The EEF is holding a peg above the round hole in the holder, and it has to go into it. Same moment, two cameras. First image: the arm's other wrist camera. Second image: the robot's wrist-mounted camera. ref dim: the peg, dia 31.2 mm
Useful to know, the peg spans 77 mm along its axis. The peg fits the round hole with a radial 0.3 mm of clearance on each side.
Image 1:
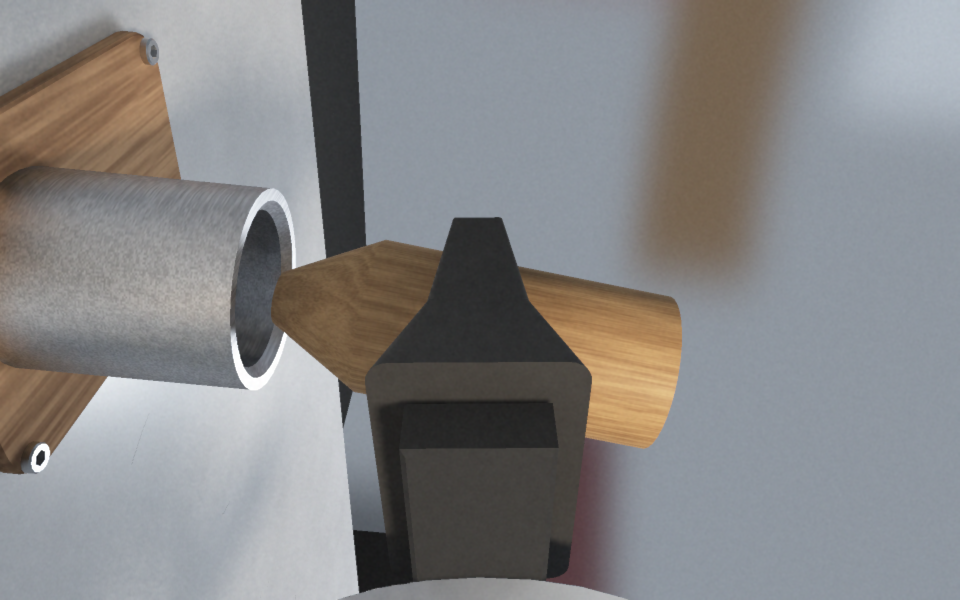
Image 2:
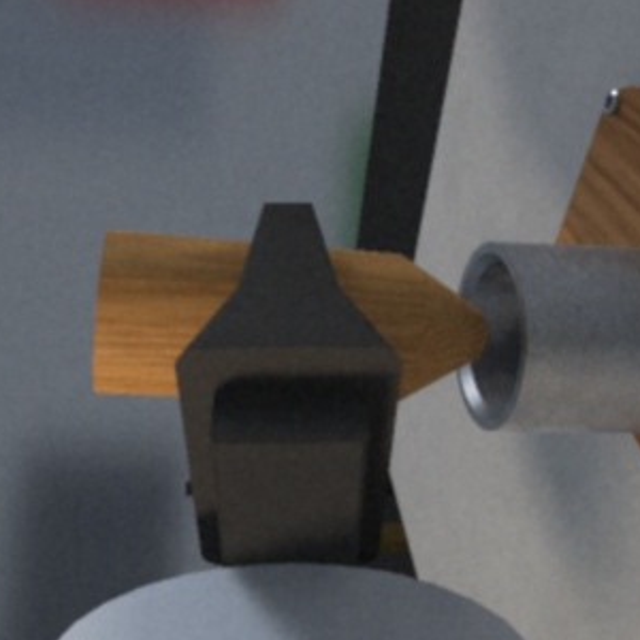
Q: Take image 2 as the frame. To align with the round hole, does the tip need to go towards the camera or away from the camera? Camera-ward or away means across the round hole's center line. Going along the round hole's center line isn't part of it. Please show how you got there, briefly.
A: Image 2: tip at (475, 333), round hole at (485, 335)
Image 1: tip at (280, 297), round hole at (267, 289)
Let g be the gap along the axis, d the offset away from image 2's camera, and s the offset downward in image 2
s ≈ -0.2 mm
In image 2 it looks 2.1 mm out along the axis: 0.93 g + 0.37 d = 2.1
In image 1 it looks 1.4 mm across the axis (down is positive): -0.97 d - 0.25 s = 1.4
Solving: g = 2.8 mm, d = -1.4 mm
Answer: away
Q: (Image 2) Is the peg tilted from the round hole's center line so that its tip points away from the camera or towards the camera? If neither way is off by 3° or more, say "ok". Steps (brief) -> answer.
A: If it were straight, the peg would be seen about 69° from end-on
It's seen about 64° from end-on
Its rear end leans 69 - 64 = 5° towards the camera, so its tip points away from the camera
Answer: away
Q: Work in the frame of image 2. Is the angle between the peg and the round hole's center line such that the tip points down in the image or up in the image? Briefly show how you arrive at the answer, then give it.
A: Tip at (475, 333)
50 mm back along its center line: (242, 319)
If it were straight, that would be at (240, 327)
The difference has a component of 8.1 px up in the image
At about 4.94 px/mm, that's 8.1 / 4.94 = 1.6 mm
Its rear end leans asin(1.6 / 50) = 2° that way, so its tip points down in the image
Answer: down
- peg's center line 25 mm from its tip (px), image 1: (402, 321)
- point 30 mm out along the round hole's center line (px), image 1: (415, 303)
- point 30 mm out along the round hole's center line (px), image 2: (348, 331)
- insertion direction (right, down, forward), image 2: [0.99, 0.03, 0.10]
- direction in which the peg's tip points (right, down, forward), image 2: [0.98, 0.07, 0.19]
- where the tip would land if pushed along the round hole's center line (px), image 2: (487, 334)
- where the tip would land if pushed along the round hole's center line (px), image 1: (266, 296)
